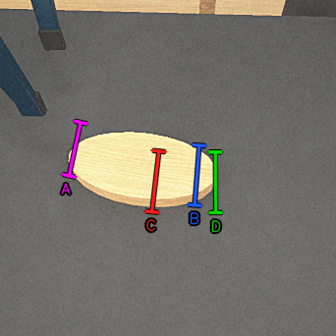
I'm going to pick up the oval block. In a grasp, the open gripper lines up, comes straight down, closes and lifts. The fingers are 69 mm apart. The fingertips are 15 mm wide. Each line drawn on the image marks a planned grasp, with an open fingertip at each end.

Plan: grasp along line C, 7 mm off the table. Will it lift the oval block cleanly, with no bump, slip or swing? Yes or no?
No
